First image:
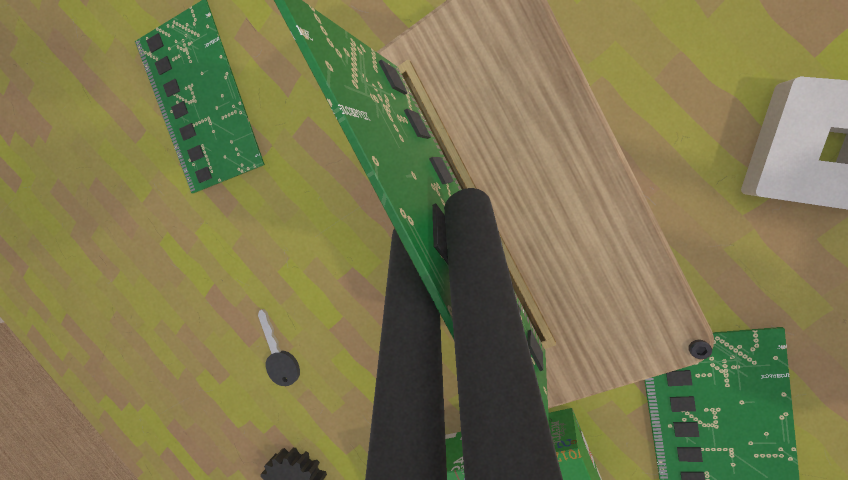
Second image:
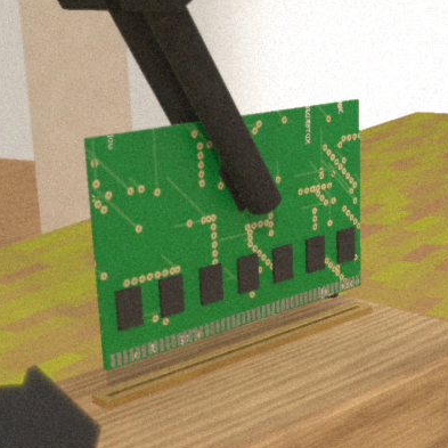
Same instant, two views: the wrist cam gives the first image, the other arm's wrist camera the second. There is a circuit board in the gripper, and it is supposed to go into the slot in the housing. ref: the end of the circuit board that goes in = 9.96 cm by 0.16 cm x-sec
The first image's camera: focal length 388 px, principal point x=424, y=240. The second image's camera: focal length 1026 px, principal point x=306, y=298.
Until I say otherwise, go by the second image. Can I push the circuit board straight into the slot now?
Yes. It's lined up and straight, so slide it straight in.
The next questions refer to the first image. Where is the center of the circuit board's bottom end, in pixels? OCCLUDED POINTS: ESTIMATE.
x=470, y=212
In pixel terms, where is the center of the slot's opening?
x=473, y=209
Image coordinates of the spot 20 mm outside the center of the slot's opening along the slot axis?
x=463, y=217
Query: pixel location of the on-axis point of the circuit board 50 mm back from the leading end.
x=428, y=243
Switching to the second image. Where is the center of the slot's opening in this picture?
x=247, y=345
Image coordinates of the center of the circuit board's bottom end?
x=246, y=322
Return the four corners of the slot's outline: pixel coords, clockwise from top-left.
x=111, y=391, x=352, y=306, x=357, y=307, x=116, y=393
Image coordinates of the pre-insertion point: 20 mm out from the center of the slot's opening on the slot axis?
x=245, y=279
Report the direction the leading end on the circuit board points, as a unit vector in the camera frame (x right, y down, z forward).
[0.02, 0.95, 0.30]
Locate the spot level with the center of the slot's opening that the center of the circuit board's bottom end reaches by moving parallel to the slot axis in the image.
x=247, y=345
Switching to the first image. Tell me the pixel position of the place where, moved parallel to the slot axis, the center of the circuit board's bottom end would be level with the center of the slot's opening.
x=474, y=209
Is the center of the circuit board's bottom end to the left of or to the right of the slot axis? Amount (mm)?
Right, 0.1 mm
